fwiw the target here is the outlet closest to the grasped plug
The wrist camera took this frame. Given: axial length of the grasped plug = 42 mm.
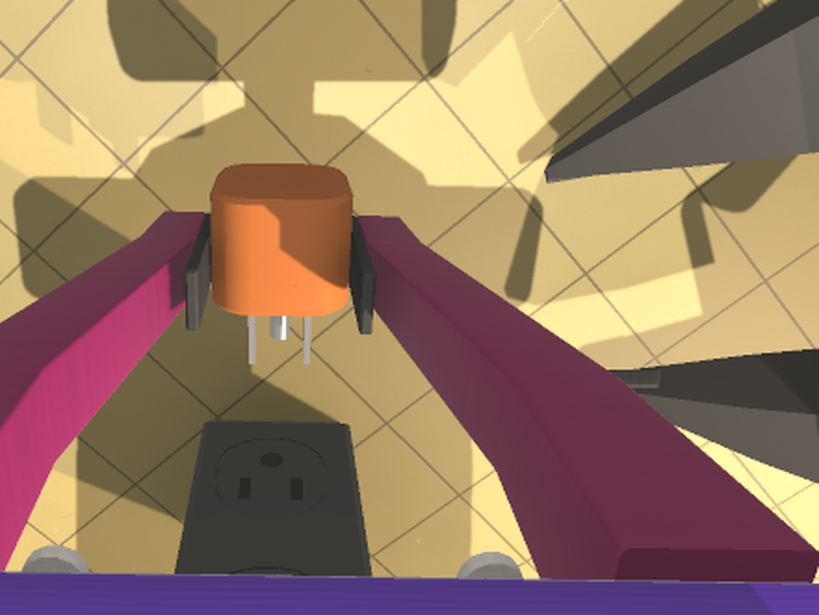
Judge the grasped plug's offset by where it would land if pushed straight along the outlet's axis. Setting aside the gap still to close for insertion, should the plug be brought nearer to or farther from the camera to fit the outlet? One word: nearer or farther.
nearer
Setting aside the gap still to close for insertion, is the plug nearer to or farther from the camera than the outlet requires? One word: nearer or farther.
farther
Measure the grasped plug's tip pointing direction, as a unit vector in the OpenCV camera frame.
[-0.02, 0.94, 0.33]
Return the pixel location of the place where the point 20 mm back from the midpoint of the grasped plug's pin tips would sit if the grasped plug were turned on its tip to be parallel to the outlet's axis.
(281, 271)
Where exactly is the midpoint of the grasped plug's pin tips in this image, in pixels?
(279, 348)
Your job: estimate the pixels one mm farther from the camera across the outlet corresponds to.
2.6
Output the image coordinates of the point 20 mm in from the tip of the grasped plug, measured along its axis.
(280, 271)
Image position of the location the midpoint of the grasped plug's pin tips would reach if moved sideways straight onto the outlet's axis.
(273, 358)
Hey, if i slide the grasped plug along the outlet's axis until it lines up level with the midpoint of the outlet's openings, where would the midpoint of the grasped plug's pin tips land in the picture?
(276, 462)
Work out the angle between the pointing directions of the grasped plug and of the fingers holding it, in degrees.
91
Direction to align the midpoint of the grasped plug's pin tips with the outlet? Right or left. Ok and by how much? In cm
0.14 cm left
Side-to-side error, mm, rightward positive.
1.4 mm
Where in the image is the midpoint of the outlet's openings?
(271, 474)
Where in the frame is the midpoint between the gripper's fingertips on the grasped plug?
(281, 239)
